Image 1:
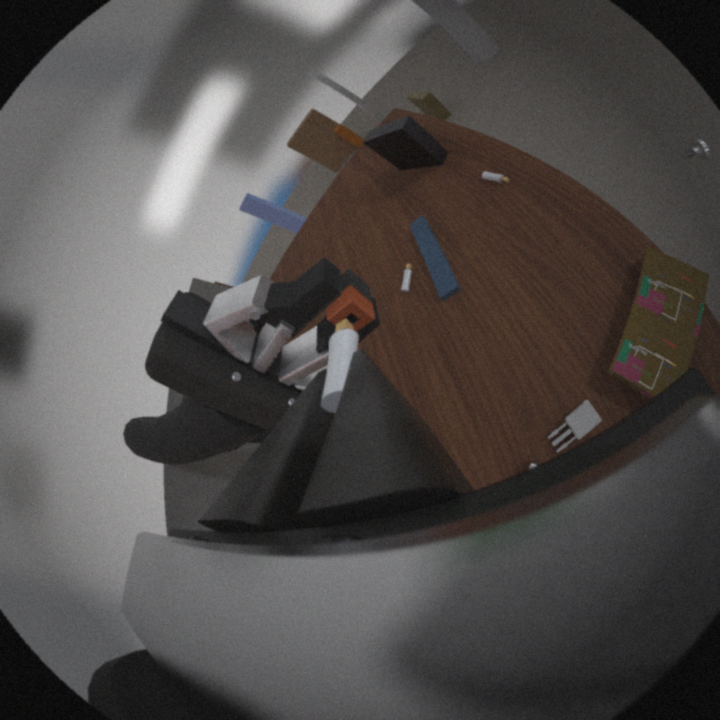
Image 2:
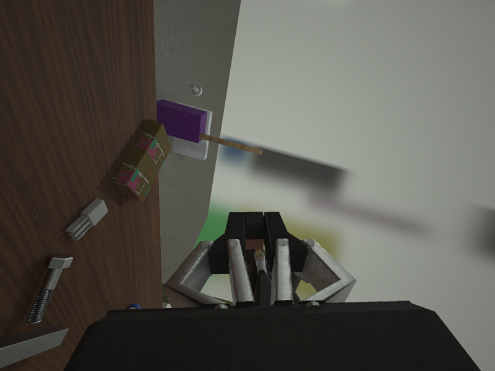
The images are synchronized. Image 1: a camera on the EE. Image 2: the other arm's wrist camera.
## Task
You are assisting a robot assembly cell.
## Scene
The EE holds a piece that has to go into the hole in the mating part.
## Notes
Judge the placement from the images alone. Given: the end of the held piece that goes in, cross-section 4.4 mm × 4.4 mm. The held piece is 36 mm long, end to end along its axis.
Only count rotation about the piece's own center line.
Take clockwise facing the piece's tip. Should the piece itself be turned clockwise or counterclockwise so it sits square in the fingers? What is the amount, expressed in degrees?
0°
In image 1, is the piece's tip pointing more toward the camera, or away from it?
away
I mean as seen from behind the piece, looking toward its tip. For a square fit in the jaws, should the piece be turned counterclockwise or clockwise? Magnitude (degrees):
0°
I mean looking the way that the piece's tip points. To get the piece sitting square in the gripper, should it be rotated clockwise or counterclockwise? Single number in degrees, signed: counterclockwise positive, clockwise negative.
0
